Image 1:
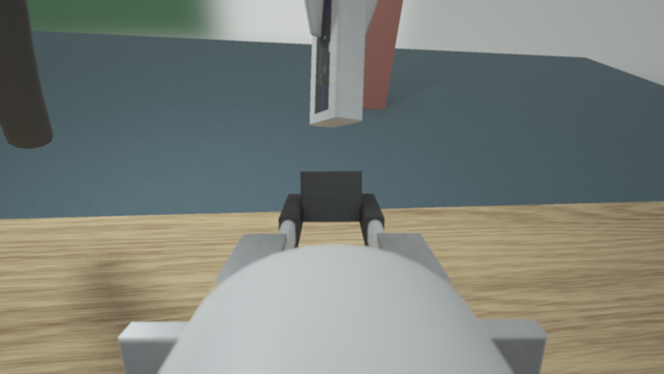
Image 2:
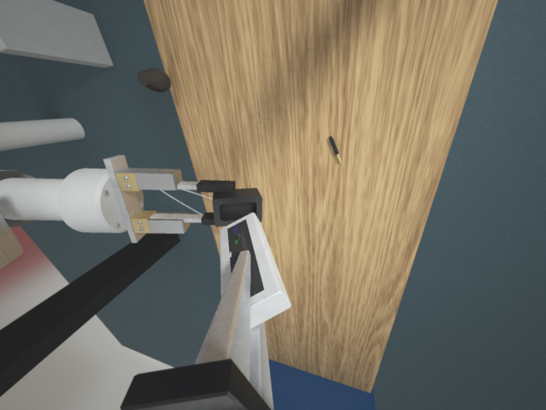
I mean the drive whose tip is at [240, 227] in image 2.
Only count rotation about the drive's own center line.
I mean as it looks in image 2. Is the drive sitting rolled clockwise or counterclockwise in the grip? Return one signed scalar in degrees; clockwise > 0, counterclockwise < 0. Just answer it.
-11
